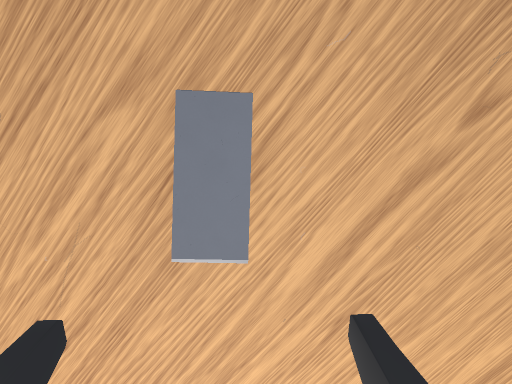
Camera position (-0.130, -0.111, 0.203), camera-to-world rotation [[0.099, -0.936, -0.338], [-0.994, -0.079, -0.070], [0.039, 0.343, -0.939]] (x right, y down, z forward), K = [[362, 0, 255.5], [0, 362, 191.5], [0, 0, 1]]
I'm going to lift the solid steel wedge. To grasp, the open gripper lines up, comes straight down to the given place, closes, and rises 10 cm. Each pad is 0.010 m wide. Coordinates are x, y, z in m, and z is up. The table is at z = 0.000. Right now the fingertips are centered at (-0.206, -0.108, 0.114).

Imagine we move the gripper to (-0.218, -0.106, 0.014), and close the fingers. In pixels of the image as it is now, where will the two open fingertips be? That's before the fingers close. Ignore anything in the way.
(143, 222) and (293, 221)

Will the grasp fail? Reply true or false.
false

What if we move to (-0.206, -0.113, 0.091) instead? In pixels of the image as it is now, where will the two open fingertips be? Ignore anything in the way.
(108, 285) and (343, 281)
